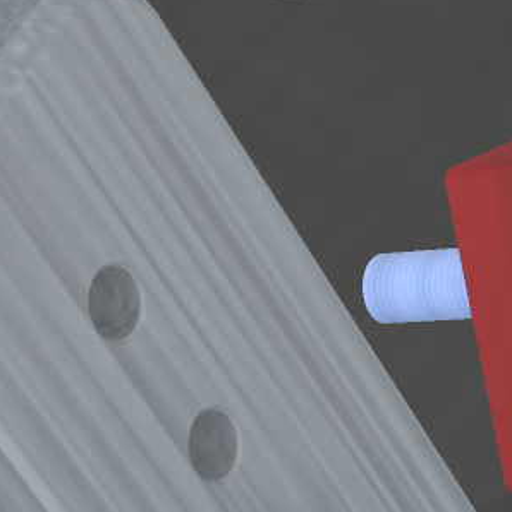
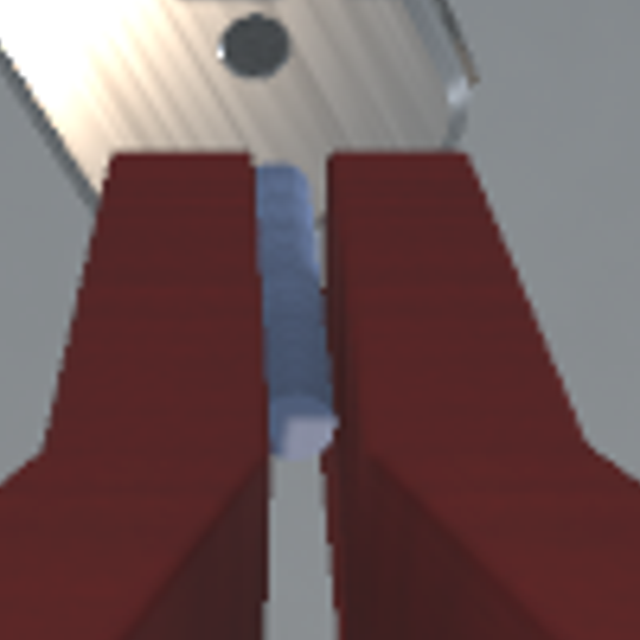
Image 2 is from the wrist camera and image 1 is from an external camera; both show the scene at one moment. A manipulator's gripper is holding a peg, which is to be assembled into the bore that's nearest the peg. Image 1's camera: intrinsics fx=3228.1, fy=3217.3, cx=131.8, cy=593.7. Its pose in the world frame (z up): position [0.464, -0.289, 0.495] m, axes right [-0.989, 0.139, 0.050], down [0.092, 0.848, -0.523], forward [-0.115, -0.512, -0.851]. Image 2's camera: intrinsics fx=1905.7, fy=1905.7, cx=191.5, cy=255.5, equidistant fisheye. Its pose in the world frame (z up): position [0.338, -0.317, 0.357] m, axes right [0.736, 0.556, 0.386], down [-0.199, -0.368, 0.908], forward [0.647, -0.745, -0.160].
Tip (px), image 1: (384, 288)
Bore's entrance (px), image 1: (117, 302)
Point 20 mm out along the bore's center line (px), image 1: (348, 289)
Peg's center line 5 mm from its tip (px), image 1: (449, 284)
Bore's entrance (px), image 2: (255, 47)
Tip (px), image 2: (277, 190)
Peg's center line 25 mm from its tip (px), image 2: (294, 412)
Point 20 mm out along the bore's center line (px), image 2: (274, 171)
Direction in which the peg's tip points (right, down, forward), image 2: [0.00, -0.51, 0.86]
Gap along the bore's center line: 23 mm
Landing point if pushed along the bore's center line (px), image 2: (255, 46)
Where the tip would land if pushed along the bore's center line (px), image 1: (118, 304)
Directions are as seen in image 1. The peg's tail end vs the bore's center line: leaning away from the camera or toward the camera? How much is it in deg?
Away, 2°
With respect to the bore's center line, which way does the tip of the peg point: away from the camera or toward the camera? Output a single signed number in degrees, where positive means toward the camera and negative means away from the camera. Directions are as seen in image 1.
2
